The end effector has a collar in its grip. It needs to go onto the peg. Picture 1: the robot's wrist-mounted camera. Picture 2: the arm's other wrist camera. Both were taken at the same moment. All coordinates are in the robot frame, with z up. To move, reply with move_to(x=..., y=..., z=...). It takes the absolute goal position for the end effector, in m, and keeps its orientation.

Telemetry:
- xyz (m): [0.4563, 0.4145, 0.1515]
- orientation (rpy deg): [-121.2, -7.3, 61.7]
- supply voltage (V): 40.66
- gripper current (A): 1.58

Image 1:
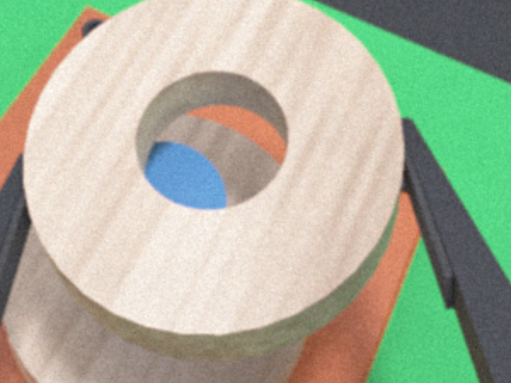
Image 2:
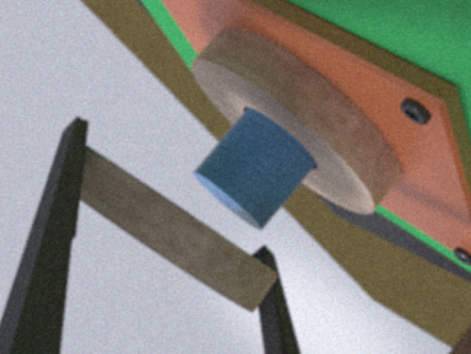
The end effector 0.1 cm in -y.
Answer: move_to(x=0.4563, y=0.4135, z=0.1515)

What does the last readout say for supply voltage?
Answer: 40.66 V
